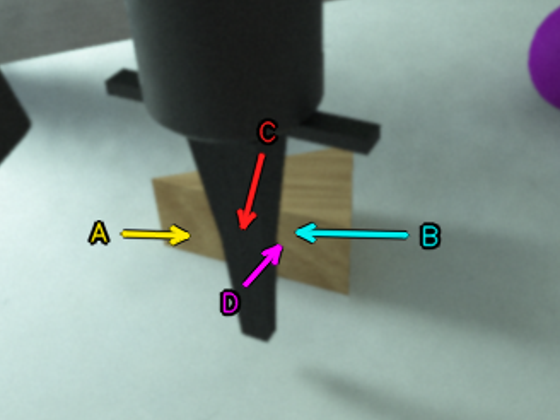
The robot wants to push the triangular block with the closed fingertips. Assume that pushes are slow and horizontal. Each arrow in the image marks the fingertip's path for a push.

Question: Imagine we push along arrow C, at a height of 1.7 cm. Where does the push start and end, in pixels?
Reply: From [261, 155] to [243, 226]

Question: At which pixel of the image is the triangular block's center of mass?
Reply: [286, 216]

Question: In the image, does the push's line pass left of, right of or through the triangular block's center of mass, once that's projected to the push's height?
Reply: Left of it

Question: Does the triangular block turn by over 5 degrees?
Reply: Yes
